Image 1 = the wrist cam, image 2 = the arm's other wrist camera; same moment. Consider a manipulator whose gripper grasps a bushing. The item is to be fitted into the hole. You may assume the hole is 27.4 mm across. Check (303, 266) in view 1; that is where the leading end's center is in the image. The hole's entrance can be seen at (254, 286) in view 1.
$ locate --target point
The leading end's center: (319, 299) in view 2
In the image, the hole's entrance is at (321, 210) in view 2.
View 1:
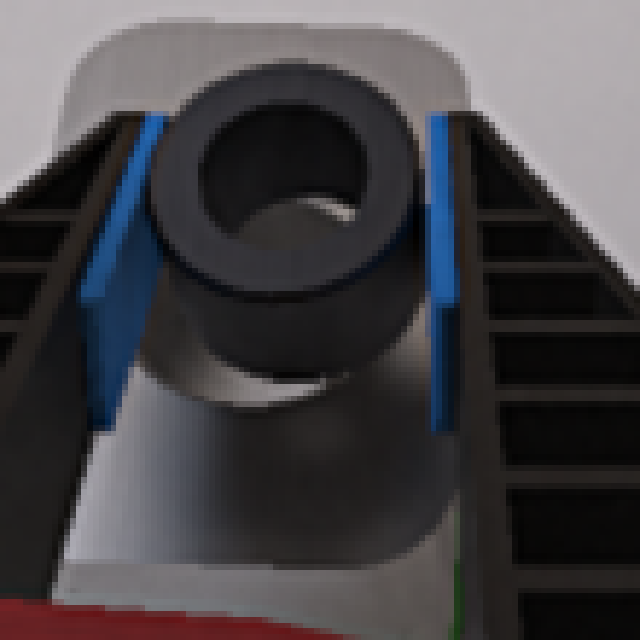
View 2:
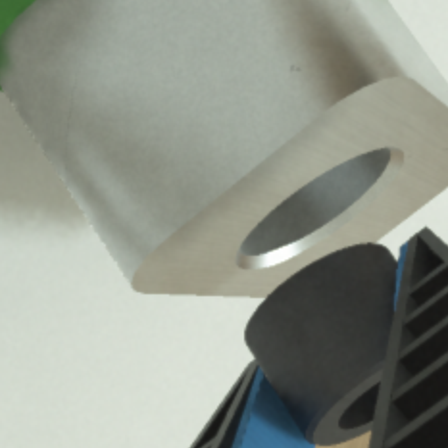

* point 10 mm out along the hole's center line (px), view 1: (247, 226)
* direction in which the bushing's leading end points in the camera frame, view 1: [0.05, 0.51, 0.86]
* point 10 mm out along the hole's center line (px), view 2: (358, 263)
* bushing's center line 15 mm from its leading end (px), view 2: (374, 380)
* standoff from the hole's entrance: 12.1 mm
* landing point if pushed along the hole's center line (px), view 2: (274, 232)
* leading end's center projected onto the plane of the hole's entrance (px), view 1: (308, 337)
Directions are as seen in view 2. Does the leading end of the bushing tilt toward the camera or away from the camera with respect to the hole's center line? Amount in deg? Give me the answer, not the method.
away, 10°
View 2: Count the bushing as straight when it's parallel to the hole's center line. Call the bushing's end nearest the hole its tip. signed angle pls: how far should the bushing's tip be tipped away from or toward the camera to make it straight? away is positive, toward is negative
-10°
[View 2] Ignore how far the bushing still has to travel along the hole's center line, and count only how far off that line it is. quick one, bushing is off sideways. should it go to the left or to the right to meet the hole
to the right
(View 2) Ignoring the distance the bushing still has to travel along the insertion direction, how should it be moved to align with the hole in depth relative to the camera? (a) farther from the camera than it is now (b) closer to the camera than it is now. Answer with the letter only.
a
